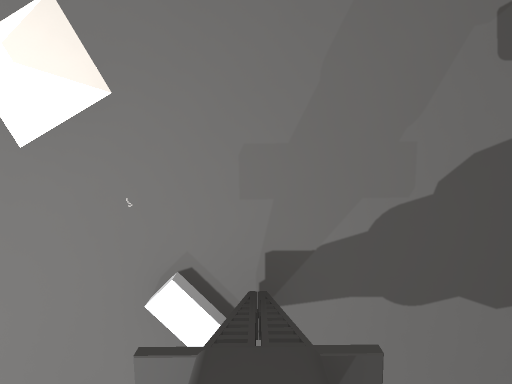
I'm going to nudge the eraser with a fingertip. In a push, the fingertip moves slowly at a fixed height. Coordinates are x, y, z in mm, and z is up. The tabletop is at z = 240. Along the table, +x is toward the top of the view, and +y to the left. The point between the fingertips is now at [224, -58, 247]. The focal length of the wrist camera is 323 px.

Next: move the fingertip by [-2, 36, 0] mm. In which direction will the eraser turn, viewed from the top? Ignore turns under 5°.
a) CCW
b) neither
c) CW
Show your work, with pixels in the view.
The push goes from [257, 303] to [189, 306].
In the view, it goes mostly left.
The center of mass is at [196, 321].
The push's line passes above the center of mass.
Pushing left, above the center of mass, turns it counterclockwise.
Answer: a

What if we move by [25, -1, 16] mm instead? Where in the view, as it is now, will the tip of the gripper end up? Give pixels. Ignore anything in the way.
[259, 269]

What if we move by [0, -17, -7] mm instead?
[289, 298]

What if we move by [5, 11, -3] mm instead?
[238, 292]
